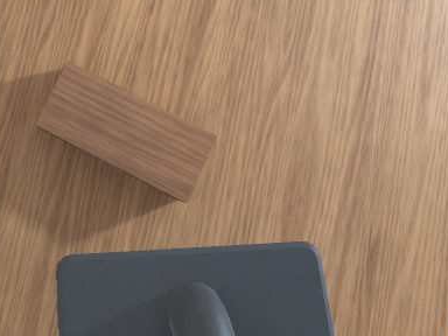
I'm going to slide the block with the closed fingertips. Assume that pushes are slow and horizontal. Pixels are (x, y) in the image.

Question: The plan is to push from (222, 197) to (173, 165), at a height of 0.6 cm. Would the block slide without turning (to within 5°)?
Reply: Yes
